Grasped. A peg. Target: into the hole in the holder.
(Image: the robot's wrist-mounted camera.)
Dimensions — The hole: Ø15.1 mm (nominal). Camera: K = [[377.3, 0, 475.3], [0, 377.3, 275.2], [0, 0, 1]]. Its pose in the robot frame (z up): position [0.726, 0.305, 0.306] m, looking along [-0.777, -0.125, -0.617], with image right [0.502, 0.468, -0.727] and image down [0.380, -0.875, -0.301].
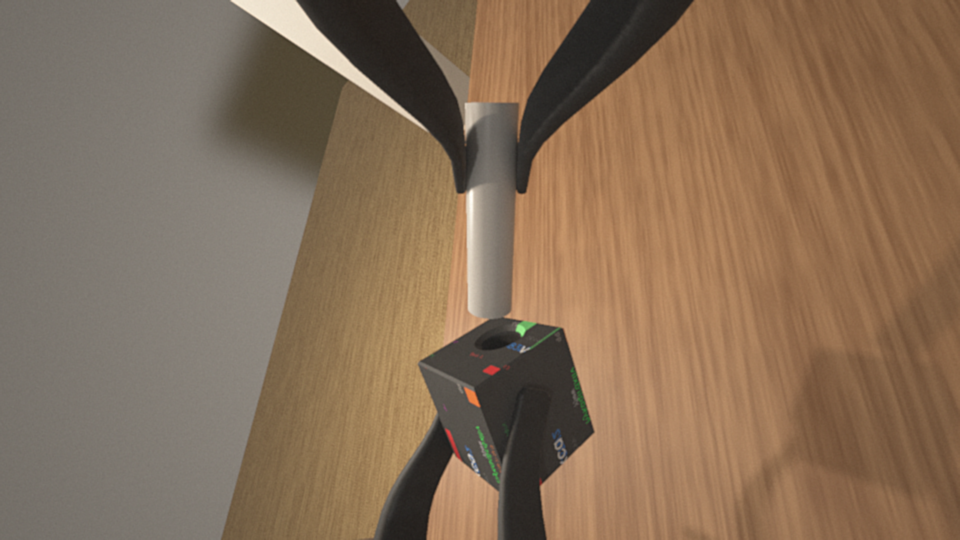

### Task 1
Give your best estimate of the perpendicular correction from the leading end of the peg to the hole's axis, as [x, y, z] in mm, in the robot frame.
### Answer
[-1.6, 0.0, -0.8]

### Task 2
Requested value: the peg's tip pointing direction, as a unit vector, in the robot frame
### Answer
[0.04, -0.85, -0.52]

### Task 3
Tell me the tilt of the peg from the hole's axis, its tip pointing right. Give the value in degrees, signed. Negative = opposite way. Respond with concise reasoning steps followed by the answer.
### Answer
Tip at (489,307)
50 mm back along its center line: (491,153)
If it were straight, that would be at (439,162)
The difference has a component of 50.1 px right
At about 3.36 px/mm, that's 50.1 / 3.36 = 14.9 mm
Its back end leans asin(14.9 / 50) = 17° that way, so its tip points left
Final answer: -17

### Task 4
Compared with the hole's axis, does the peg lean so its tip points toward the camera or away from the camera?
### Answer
away

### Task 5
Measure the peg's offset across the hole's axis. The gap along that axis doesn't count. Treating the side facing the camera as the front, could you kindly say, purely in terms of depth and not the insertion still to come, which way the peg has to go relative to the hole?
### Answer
Toward the back

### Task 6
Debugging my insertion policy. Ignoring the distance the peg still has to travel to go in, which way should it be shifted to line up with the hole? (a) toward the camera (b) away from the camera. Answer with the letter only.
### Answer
b

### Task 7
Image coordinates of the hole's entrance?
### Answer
(499,336)

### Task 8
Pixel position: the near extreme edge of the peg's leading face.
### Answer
(492,318)

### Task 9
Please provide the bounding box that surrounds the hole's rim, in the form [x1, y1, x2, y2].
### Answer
[479, 326, 520, 347]

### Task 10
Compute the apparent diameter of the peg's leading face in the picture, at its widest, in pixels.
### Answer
44 px

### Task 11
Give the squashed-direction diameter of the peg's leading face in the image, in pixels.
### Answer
21 px

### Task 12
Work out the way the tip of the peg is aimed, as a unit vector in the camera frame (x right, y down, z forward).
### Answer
[0.00, 0.92, 0.40]

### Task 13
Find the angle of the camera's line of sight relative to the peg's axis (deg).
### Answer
62°

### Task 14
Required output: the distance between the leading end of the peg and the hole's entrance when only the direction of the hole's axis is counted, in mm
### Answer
11.8 mm

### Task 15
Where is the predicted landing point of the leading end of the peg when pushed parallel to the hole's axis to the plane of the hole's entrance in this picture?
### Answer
(500,338)

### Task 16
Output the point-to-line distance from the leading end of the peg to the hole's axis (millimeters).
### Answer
1.7 mm
